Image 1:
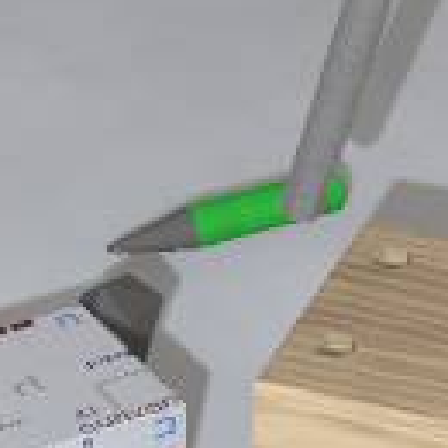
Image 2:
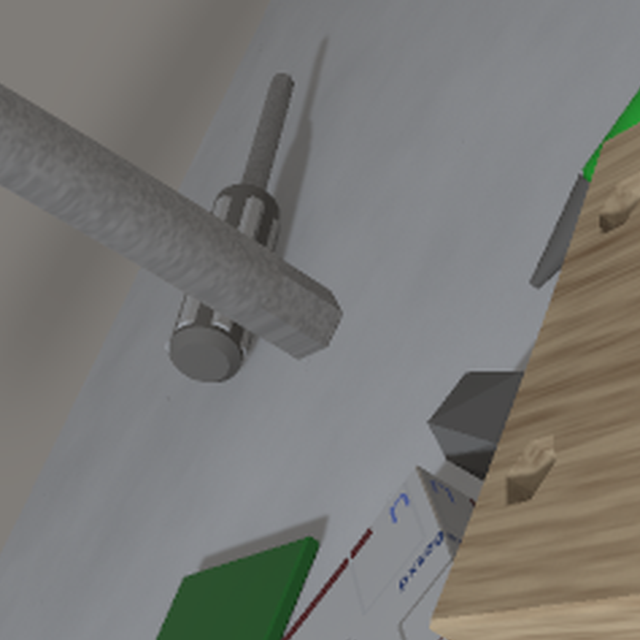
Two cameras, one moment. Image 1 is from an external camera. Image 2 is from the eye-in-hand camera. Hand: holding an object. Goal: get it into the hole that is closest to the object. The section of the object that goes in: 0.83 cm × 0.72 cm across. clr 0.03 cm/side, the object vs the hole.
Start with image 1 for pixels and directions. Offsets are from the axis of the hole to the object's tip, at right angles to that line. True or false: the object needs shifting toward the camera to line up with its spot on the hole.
True
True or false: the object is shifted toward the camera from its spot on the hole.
False
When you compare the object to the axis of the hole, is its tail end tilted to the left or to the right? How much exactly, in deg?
Right, 13 degrees
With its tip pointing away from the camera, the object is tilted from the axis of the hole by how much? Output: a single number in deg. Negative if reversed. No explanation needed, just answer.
13
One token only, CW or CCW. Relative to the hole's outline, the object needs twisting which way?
CW
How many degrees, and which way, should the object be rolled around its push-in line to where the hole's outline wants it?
15° clockwise.
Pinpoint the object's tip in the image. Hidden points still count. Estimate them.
(300, 210)
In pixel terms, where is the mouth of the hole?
(333, 345)
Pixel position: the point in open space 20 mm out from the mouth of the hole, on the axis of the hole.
(335, 255)
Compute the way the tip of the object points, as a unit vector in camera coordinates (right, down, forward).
[-0.21, 0.72, 0.66]
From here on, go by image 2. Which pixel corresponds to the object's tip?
(318, 327)
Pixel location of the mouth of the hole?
(529, 470)
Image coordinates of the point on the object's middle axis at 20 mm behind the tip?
(178, 241)
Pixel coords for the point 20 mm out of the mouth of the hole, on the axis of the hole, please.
(381, 375)
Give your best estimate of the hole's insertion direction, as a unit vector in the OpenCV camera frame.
[0.86, 0.48, 0.17]
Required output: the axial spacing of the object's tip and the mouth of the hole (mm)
25.3 mm
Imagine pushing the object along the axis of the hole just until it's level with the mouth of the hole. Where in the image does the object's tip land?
(499, 442)
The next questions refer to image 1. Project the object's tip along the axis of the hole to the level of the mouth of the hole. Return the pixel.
(298, 323)
